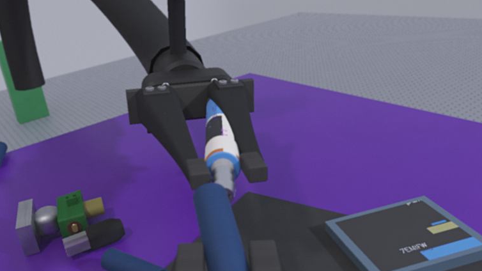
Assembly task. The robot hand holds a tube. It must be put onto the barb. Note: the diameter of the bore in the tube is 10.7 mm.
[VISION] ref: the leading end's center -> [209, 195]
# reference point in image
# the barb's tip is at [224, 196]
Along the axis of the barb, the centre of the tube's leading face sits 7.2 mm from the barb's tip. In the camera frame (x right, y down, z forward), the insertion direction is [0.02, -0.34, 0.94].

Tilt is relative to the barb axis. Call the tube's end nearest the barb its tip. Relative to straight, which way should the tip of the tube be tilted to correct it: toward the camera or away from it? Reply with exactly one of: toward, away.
away

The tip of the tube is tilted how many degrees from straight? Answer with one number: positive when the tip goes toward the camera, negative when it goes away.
+16.3°

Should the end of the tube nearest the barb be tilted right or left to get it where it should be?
right

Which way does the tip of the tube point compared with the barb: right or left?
Left

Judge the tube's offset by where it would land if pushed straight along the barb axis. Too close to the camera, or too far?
Too close.

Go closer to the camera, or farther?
Farther.
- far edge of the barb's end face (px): [224, 205]
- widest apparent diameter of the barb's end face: 20 px
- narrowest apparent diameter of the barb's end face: 17 px
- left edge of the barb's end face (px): [214, 196]
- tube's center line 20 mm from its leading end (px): [219, 234]
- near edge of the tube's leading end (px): [209, 182]
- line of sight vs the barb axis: 28.7 deg
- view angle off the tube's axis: 45.4 deg
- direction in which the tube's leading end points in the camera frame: [-0.17, -0.58, 0.80]
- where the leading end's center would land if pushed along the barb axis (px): [209, 186]
